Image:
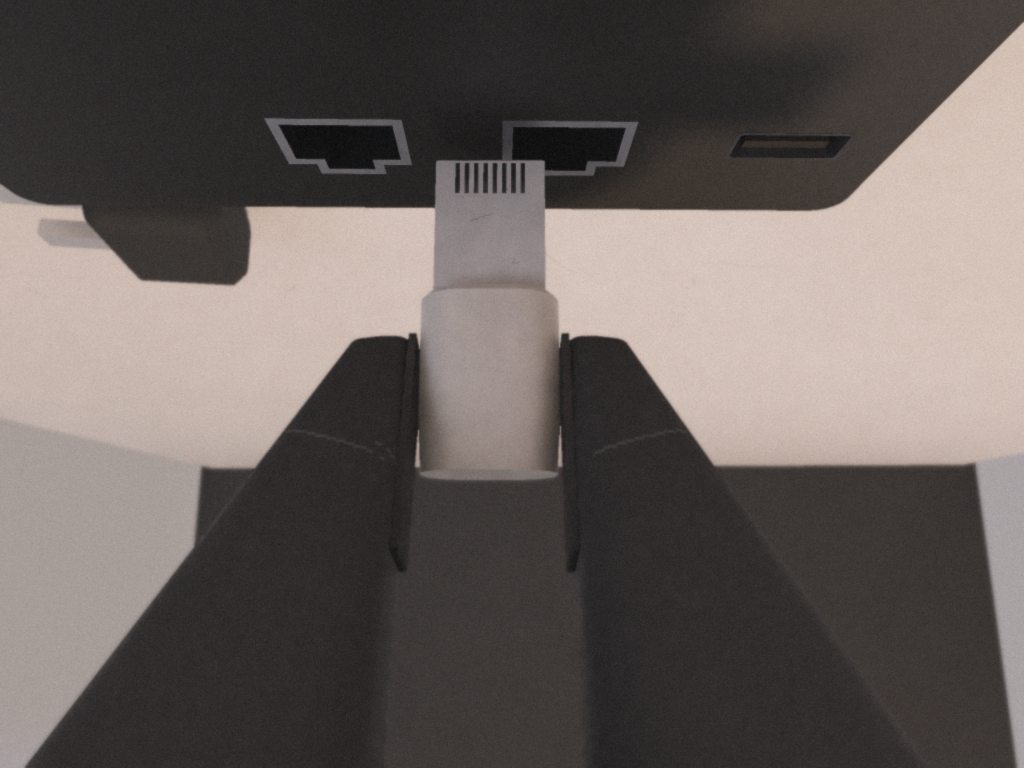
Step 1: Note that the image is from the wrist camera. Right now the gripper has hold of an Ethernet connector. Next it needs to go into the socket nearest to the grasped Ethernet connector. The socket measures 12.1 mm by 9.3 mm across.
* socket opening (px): (566, 144)
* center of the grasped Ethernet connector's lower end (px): (491, 174)
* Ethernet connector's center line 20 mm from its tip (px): (490, 346)
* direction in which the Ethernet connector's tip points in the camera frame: [0.00, -0.98, 0.22]
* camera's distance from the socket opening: 8.7 cm
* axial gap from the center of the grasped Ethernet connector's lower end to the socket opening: 3.3 mm
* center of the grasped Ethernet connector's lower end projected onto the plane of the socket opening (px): (491, 147)
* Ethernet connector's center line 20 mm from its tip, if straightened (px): (490, 346)
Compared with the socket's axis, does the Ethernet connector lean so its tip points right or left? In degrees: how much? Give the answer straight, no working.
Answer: 0 degrees
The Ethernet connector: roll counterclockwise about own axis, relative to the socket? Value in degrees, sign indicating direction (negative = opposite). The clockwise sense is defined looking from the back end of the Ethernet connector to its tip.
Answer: 1
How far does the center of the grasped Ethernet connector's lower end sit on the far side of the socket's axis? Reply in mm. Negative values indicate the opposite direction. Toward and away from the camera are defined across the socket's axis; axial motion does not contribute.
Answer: 0.4
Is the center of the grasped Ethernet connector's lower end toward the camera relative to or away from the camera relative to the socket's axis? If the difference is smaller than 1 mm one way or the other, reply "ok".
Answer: ok
